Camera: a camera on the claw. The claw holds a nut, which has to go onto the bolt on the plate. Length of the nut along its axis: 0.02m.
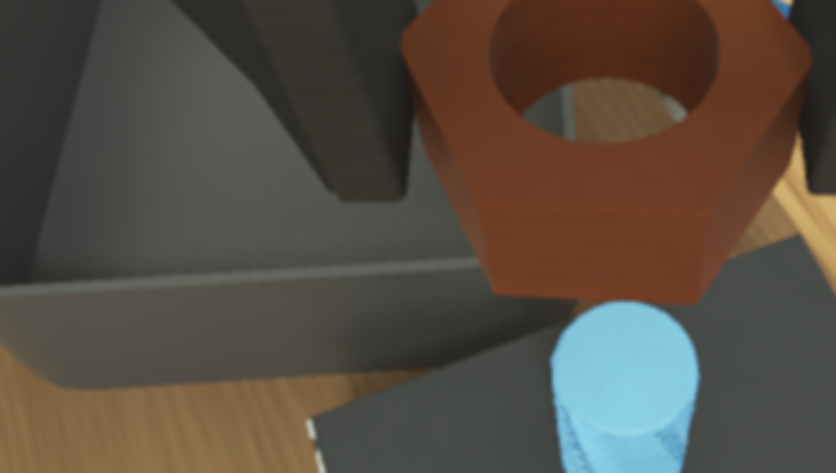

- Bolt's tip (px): [625, 364]
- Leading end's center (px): [605, 157]
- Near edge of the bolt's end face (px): [625, 430]
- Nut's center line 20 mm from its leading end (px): [604, 50]
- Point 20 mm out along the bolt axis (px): [627, 309]
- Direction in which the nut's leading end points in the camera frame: [0.01, 0.56, 0.83]
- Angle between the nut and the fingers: 4°
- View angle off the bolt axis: 23°
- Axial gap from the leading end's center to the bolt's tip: 54.5 mm
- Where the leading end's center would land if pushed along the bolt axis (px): [606, 344]
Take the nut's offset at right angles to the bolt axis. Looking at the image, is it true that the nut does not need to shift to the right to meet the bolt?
No
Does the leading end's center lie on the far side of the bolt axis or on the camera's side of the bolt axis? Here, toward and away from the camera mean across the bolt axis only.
Far side
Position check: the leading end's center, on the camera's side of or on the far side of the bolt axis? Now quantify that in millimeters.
Far side, 3.5 mm
